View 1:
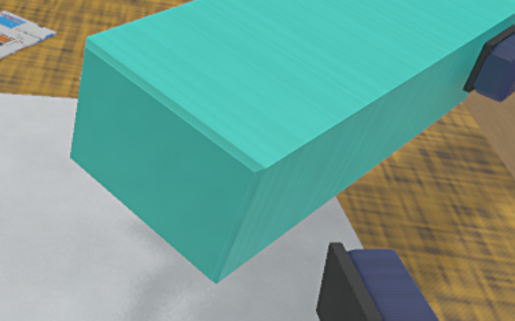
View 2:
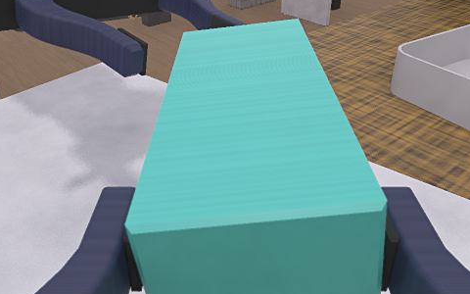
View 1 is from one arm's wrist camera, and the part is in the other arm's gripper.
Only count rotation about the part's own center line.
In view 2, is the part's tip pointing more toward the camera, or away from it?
Away
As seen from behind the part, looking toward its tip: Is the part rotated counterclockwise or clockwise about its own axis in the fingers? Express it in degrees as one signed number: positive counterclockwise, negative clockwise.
+7
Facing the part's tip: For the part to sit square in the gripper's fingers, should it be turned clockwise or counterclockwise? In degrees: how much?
7° counterclockwise
